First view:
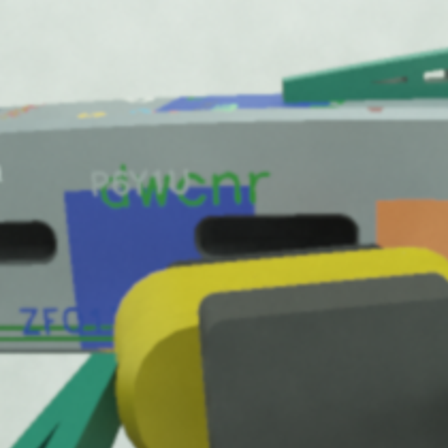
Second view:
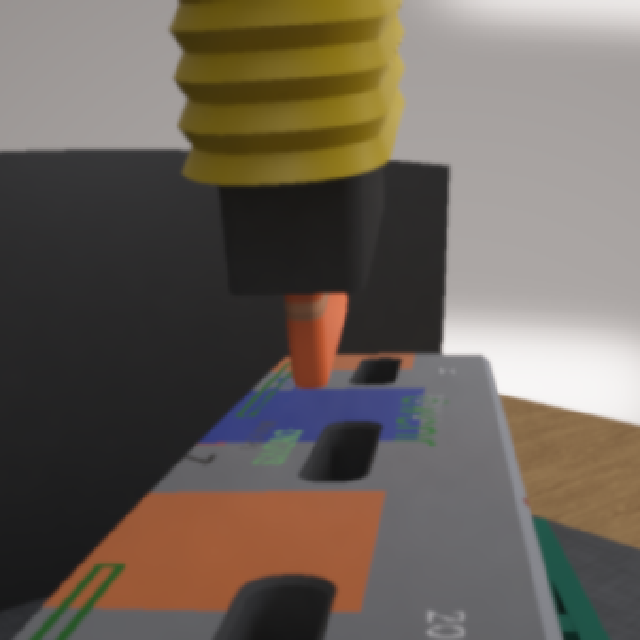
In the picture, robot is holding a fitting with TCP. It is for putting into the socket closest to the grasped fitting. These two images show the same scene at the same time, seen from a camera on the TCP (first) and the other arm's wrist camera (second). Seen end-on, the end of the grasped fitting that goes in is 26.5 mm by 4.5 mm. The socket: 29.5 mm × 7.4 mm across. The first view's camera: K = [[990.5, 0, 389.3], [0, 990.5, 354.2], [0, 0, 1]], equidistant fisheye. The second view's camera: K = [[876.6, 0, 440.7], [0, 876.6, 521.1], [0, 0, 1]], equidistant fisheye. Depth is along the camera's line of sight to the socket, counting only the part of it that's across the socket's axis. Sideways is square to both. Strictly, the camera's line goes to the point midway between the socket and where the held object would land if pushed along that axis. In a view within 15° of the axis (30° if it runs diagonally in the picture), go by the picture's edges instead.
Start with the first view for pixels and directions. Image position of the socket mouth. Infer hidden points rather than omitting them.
(276, 237)
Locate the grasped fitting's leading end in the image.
(264, 274)
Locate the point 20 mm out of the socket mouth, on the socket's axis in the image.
(260, 269)
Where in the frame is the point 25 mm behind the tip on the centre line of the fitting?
(290, 319)
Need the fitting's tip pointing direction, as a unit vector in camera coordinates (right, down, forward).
[-0.27, -0.35, 0.90]
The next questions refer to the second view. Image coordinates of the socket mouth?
(344, 448)
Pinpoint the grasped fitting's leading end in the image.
(322, 343)
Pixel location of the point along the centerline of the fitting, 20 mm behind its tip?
(313, 201)
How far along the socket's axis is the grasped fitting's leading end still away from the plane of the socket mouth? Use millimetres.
14.5 mm
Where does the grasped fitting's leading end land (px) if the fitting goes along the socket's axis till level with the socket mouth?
(326, 447)
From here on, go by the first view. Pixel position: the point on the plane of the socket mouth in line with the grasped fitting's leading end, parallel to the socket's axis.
(275, 250)
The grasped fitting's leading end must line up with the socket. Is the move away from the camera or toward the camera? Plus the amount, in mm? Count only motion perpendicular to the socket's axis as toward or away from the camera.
2.4 mm toward
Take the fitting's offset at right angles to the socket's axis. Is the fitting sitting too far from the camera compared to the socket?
Yes
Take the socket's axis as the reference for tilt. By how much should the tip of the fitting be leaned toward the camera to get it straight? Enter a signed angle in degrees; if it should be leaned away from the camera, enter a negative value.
9°
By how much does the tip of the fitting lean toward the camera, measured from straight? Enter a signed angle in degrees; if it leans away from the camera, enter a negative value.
-9°
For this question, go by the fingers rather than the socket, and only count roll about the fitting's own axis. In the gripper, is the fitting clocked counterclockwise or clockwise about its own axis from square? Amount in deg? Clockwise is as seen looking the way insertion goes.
0 degrees
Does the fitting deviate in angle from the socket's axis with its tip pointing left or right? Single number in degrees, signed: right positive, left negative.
-15
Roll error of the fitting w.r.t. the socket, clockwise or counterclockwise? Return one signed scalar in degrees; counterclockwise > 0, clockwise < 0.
0
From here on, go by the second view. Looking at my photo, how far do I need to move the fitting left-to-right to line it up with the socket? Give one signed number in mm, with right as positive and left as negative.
+2.5 mm
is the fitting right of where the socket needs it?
no
